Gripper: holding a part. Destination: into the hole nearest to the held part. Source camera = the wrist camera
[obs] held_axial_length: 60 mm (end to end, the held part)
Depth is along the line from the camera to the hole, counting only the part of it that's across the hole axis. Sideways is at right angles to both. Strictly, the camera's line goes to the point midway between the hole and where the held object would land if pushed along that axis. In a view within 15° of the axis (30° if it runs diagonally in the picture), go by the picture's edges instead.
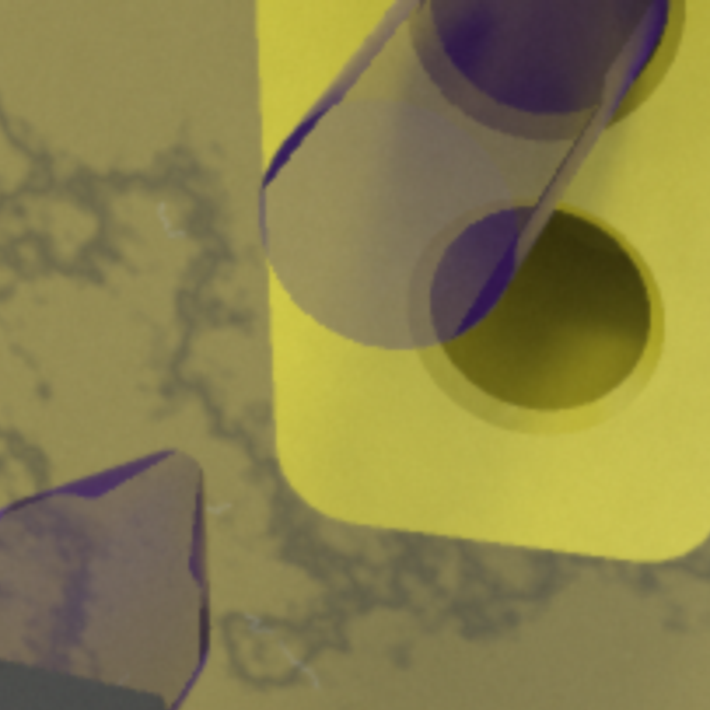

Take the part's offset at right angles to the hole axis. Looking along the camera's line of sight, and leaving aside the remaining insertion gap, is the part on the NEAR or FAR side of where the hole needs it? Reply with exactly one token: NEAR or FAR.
NEAR
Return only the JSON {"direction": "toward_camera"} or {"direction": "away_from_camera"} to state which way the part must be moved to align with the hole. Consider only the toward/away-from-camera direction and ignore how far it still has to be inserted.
{"direction": "away_from_camera"}
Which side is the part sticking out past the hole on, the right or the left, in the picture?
left
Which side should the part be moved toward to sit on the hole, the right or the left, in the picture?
right
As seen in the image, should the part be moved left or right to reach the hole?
Right
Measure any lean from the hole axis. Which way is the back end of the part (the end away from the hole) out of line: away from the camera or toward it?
Away from the camera
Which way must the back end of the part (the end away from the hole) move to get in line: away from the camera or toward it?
Toward it
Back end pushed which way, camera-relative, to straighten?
Toward the camera.
